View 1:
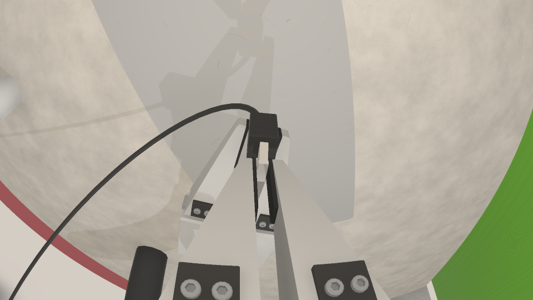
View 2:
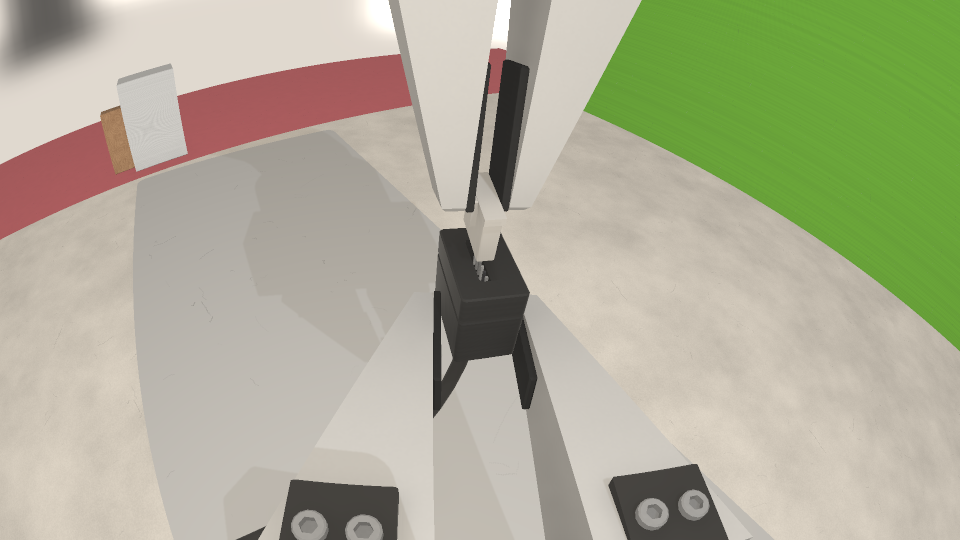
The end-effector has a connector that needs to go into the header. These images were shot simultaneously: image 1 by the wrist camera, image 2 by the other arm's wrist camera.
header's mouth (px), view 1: (261, 154)
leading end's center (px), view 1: (262, 150)
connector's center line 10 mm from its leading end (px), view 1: (262, 165)
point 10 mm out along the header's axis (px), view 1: (261, 167)
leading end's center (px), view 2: (478, 239)
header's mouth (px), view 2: (482, 258)
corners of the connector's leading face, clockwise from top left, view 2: (463, 219), (479, 218), (494, 260), (476, 262)
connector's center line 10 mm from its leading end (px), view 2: (483, 210)
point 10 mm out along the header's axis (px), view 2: (487, 226)
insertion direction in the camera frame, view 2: [-0.12, 0.75, 0.66]
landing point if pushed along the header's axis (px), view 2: (477, 245)
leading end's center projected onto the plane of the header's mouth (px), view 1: (262, 148)
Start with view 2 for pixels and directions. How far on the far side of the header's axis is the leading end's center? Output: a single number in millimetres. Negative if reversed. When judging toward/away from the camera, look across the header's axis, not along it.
+4.9
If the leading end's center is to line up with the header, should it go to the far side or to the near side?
near side
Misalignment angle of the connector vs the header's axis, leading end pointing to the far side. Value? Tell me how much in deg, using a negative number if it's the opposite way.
+9
